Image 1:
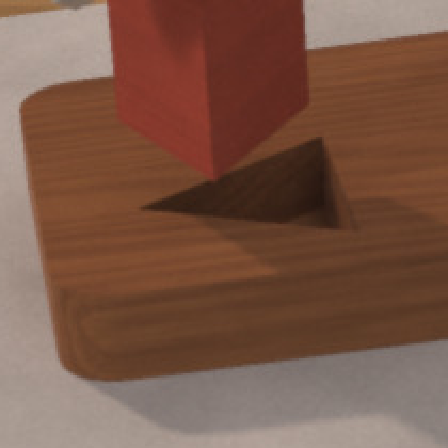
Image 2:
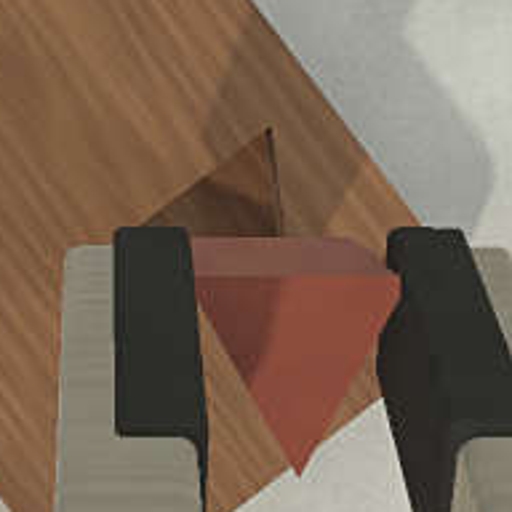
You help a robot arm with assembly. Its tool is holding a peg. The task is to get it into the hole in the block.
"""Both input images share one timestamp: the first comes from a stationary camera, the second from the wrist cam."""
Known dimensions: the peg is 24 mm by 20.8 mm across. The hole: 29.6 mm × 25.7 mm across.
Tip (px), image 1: (213, 134)
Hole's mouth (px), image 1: (272, 191)
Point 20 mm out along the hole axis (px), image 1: (262, 41)
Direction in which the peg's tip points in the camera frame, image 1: [0.13, 0.85, 0.52]
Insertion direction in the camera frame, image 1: [0.13, 0.85, 0.52]
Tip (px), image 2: (258, 291)
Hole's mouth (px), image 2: (222, 242)
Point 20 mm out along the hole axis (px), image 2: (235, 259)
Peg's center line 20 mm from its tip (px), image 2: (276, 315)
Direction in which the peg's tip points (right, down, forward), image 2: [-0.01, 0.08, 1.00]
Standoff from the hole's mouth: 9 mm
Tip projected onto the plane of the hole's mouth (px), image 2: (252, 282)
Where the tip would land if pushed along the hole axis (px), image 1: (218, 198)
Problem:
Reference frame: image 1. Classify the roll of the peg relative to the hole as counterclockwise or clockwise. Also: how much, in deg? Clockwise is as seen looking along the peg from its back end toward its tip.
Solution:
37° clockwise
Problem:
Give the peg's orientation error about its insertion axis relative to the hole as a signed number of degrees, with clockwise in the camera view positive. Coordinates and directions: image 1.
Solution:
37°
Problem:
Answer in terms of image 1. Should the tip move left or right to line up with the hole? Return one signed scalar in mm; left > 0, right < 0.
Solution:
-7
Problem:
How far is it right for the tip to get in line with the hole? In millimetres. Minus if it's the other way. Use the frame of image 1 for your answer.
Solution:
+7
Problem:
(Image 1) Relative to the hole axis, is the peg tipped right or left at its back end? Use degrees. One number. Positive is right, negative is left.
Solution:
0
